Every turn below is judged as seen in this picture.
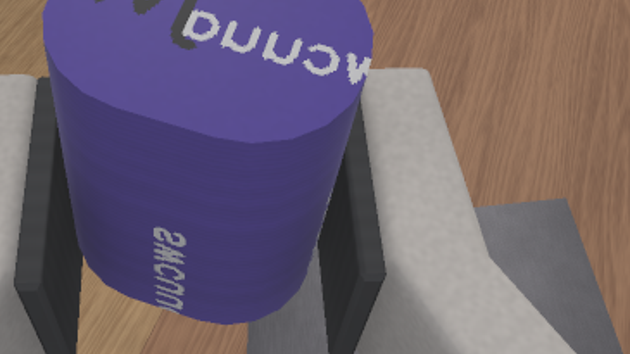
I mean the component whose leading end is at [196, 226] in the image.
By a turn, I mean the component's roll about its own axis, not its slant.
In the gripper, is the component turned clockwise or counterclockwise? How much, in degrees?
clockwise, 20 degrees
